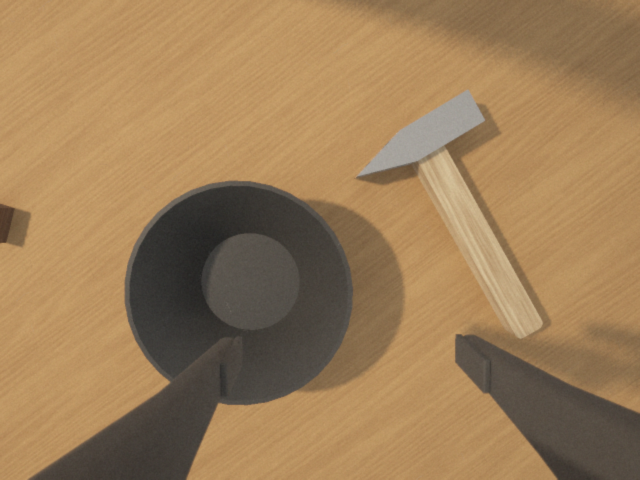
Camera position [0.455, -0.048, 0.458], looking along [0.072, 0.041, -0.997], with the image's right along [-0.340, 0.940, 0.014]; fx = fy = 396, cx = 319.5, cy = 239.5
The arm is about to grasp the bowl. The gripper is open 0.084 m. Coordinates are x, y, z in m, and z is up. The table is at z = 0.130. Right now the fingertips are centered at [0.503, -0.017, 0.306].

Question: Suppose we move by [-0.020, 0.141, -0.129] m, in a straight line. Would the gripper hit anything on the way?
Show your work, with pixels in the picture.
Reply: Path of the gripper's tip: [349, 349] to [523, 324]
Height above the table: 0.176 m to 0.046 m
Nothing is in the way.
Answer: No.

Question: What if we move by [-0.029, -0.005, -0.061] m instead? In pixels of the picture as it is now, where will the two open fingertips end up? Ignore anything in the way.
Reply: [271, 257] and [426, 255]

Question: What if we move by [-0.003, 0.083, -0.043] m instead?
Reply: [414, 367] and [577, 365]

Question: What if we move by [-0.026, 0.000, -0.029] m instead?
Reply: [272, 275] and [453, 274]
